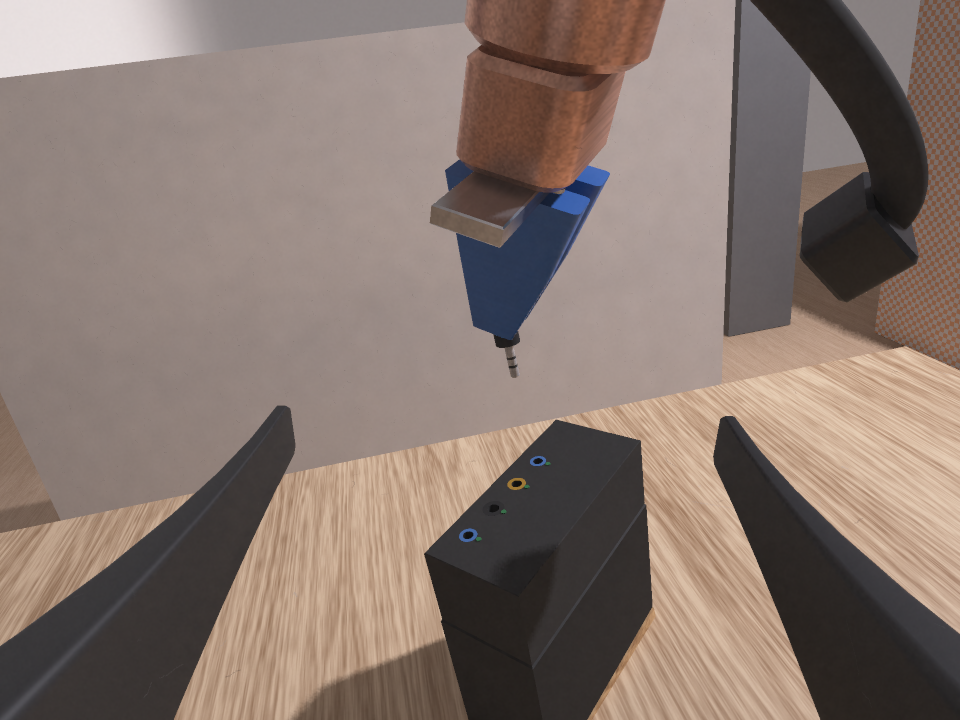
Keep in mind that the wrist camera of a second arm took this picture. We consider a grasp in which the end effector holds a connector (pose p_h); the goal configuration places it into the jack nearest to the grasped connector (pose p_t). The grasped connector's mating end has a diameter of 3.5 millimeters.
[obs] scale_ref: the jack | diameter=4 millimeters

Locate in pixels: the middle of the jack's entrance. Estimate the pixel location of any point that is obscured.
(537, 461)

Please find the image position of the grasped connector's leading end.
(515, 376)

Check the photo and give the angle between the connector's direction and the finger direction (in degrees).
29 degrees

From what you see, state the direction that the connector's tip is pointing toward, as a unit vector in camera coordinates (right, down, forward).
[0.22, 0.92, 0.34]

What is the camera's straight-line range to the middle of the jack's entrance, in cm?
26.9 cm

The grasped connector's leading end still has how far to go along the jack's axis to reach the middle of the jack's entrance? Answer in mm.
40 mm

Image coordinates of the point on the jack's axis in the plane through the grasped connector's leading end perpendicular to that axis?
(524, 377)

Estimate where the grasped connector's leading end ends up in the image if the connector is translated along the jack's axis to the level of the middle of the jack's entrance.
(528, 459)

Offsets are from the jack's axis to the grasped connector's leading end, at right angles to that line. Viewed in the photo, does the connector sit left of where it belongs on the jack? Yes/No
Yes

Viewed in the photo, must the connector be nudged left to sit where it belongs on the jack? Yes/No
No

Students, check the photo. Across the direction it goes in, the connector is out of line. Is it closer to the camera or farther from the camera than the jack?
Farther

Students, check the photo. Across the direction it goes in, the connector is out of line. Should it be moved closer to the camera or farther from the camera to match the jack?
Closer

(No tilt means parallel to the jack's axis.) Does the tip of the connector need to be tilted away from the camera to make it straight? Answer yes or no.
yes

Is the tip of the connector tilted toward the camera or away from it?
toward

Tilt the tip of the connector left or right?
Left
